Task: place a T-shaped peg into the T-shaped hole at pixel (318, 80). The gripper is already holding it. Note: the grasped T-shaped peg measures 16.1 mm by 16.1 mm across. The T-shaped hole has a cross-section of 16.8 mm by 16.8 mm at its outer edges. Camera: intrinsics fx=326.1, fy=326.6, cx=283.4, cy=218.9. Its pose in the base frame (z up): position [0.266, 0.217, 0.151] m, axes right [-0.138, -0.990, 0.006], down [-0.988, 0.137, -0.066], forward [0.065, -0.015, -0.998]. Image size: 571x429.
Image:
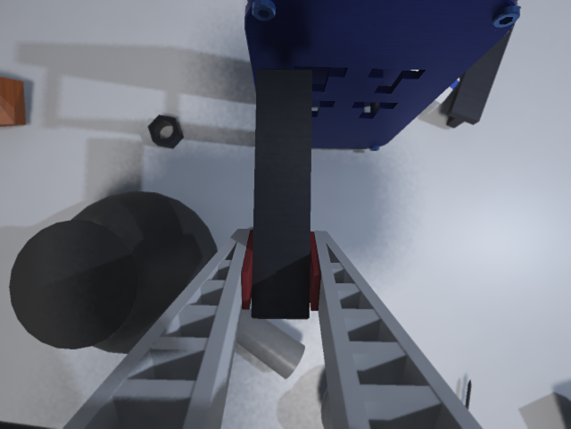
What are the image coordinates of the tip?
(284, 81)
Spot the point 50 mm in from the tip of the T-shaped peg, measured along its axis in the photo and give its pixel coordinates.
(281, 240)
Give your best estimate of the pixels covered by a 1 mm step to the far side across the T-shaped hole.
1.5
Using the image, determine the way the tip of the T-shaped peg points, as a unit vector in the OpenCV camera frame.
[0.02, -1.00, 0.06]
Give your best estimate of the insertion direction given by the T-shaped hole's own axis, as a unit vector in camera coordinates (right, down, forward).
[0.03, -1.00, 0.07]
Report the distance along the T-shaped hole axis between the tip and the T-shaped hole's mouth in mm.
4.1 mm
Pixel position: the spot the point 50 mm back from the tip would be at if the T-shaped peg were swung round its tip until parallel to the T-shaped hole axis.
(280, 240)
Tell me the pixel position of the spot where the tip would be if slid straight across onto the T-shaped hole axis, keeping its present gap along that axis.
(317, 92)
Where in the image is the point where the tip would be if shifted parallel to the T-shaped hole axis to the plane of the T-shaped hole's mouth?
(284, 68)
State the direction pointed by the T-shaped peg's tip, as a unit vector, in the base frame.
[0.99, -0.15, 0.00]
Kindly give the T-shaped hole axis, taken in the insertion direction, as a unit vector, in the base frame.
[0.99, -0.16, 0.00]
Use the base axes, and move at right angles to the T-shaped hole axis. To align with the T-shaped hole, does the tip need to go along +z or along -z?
-z
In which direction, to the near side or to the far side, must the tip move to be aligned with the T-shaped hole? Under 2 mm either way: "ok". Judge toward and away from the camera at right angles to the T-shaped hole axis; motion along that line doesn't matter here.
Far side
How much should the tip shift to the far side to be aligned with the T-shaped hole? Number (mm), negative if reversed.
7.4
